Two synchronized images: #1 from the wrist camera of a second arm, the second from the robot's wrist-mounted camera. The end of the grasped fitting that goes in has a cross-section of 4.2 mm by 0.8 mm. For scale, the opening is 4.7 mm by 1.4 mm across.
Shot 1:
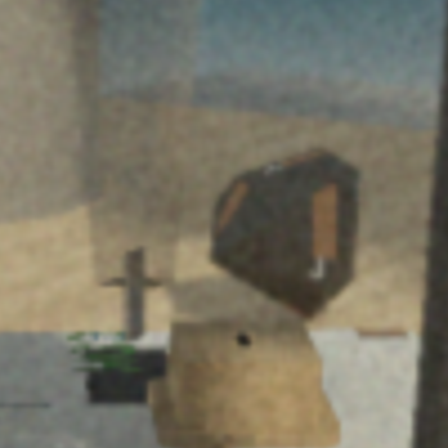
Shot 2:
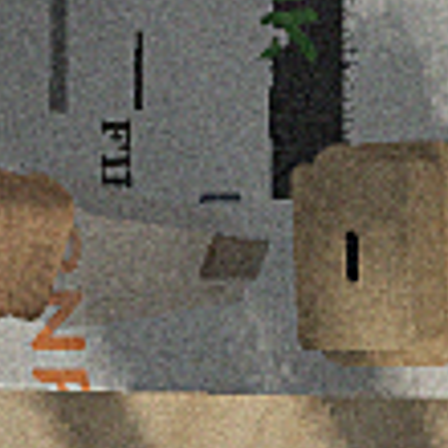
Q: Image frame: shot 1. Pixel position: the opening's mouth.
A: (243, 340)
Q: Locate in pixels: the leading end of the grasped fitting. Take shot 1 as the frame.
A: (135, 338)
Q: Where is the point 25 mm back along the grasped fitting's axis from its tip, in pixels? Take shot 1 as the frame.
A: (135, 61)
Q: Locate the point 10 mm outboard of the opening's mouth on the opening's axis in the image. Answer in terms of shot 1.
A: (246, 234)
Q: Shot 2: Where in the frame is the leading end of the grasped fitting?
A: (260, 259)
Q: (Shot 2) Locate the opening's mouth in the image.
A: (352, 256)
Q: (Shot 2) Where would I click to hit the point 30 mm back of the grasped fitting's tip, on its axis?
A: (49, 247)
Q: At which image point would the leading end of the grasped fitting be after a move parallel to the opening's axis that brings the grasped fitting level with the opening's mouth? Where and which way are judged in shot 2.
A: (262, 259)
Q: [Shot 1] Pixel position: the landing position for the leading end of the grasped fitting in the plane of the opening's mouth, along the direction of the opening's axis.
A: (135, 341)
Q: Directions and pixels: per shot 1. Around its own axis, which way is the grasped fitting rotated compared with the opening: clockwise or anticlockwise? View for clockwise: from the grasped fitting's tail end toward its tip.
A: Clockwise
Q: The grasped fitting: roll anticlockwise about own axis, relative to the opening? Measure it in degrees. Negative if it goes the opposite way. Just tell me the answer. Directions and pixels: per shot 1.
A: -26
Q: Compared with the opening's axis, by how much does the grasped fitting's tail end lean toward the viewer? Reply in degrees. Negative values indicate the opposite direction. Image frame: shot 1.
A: -4
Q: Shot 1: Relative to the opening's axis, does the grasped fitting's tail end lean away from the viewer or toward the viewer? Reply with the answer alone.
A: Away
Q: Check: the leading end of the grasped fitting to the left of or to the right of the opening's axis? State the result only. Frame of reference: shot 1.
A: Left
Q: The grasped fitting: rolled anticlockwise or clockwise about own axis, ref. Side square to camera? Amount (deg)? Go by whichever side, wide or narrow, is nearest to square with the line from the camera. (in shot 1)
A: Hard to tell from this view: somewhere between 57° clockwise and 10° clockwise. A closer look or another angle would help.
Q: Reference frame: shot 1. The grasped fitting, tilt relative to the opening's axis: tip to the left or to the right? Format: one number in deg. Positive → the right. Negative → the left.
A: 0
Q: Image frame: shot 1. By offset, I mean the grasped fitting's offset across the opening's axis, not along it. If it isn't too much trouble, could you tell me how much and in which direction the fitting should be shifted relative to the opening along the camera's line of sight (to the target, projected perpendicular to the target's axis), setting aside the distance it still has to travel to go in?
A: 1 mm away from the camera
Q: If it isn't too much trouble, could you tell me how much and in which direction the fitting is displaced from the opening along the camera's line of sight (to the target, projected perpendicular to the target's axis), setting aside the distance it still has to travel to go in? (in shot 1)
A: 1 mm toward the camera
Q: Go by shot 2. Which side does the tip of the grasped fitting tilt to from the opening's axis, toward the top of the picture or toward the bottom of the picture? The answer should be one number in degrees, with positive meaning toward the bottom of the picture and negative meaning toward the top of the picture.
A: +4
